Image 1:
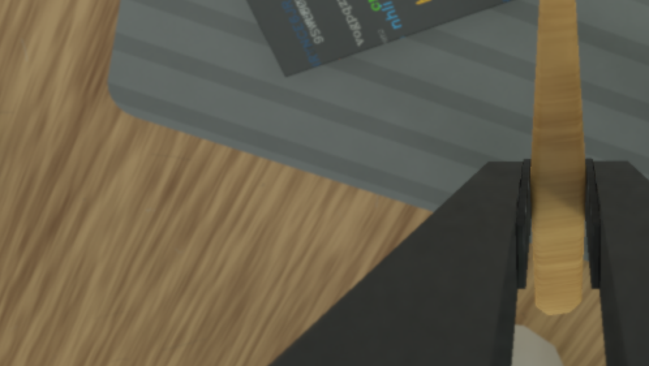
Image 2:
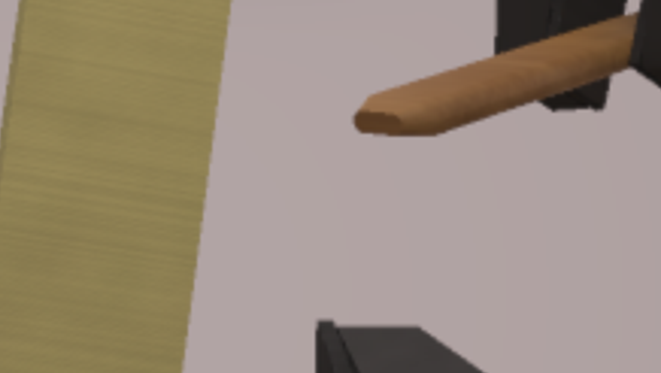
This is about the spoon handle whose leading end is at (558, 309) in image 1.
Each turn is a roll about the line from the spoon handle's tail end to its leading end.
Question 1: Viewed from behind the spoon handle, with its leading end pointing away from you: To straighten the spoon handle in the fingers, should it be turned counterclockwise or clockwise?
Clockwise
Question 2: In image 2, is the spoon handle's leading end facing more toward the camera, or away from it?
Toward
